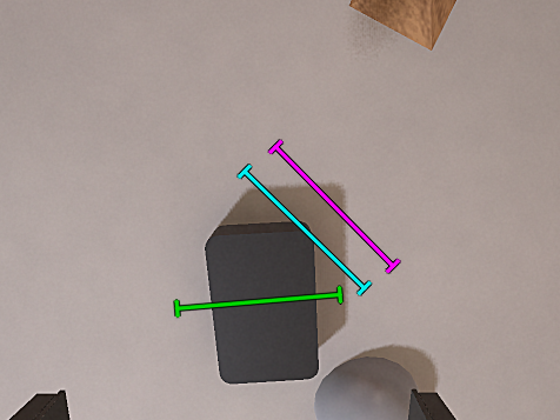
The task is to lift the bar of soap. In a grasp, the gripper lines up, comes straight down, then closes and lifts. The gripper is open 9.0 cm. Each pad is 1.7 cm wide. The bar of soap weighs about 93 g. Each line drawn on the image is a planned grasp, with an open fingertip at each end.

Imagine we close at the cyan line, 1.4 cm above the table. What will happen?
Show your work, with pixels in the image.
Open fingertips: (244, 171) and (364, 288)
Way in: clear.
The fingers overlap it by 1.1 cm from their tips.
They meet a corner or a slope.
That's too steep for friction to hold.
Answer: It slips out as the fingers close.
